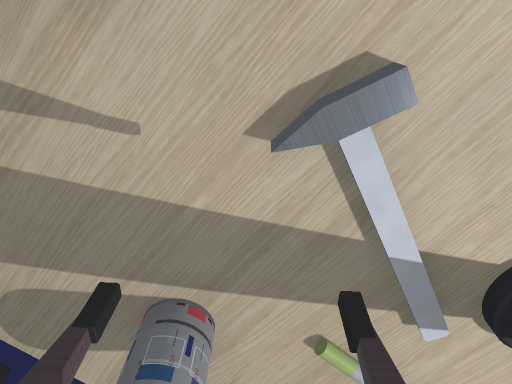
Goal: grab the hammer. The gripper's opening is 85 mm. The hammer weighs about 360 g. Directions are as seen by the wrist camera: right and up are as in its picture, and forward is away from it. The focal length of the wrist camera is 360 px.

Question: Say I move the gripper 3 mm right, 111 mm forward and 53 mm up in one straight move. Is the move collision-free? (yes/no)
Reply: yes

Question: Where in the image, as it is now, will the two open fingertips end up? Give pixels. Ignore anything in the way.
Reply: (184, 170) and (305, 174)

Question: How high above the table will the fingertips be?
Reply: 9 mm
